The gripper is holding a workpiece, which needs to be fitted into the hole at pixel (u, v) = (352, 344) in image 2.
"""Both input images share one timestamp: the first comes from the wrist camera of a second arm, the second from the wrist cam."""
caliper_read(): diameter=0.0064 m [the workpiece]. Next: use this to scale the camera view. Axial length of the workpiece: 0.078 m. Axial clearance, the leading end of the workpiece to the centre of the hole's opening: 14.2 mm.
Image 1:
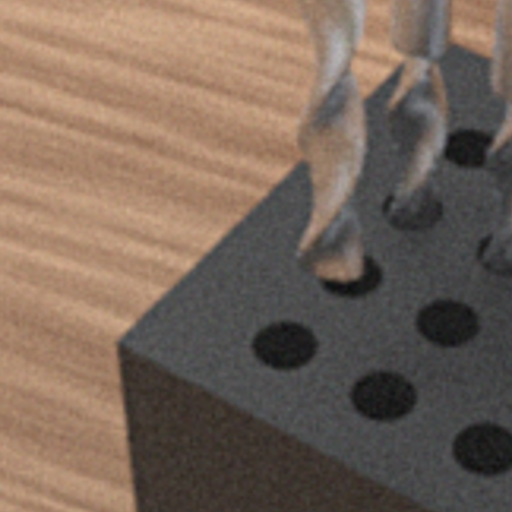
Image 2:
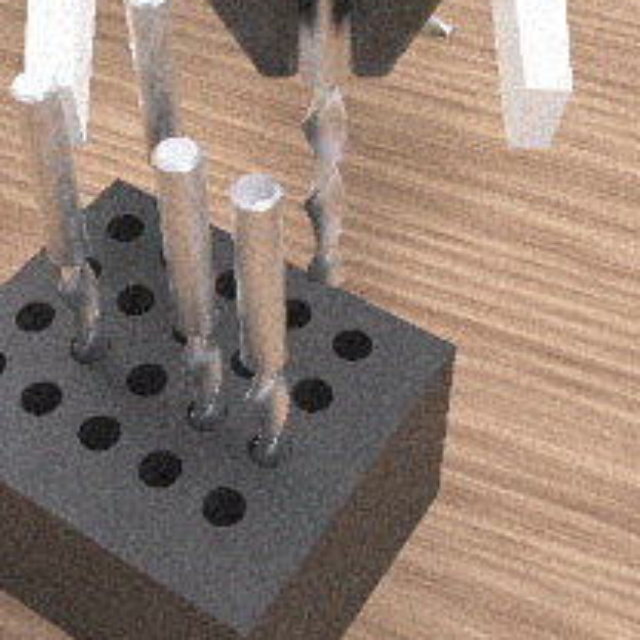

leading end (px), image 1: (330, 267)
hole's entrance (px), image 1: (285, 345)
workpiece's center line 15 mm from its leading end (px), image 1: (330, 152)
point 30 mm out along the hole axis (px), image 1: (280, 127)
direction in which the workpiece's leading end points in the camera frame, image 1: [-0.02, 0.69, 0.72]
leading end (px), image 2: (324, 278)
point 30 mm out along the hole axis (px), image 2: (355, 223)
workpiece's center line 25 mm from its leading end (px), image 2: (324, 169)
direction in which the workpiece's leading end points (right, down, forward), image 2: [0.00, 0.70, 0.72]
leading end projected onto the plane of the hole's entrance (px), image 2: (324, 333)
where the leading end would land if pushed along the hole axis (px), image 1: (329, 364)

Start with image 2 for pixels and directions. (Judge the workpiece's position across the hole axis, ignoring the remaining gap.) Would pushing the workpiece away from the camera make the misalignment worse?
Yes

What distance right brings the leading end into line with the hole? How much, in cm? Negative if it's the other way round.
0.47

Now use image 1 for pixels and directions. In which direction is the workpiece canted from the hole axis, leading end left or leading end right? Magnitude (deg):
0 deg
